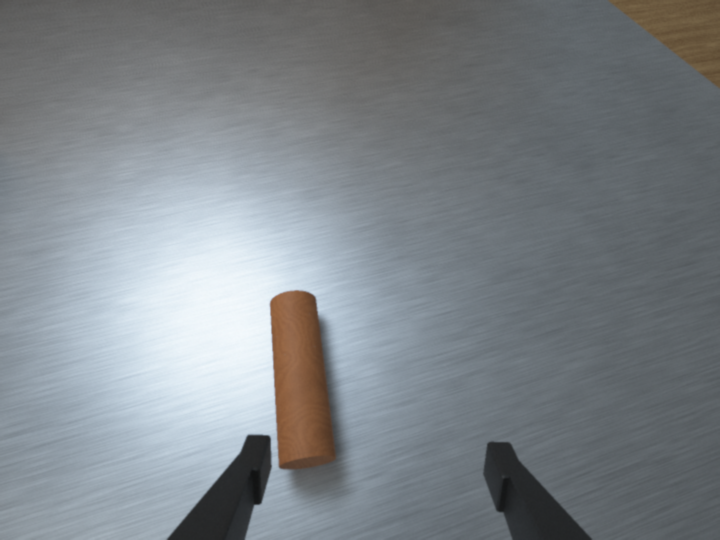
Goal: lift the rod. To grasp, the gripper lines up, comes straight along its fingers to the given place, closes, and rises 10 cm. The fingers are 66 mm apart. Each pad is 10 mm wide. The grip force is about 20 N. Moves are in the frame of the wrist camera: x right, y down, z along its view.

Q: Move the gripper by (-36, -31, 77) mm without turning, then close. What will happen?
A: It slips out of the fingers as they lift.

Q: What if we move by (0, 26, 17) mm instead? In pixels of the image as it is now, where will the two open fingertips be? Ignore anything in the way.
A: (281, 506) and (470, 511)

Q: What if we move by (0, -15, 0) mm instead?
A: (271, 403) and (484, 410)
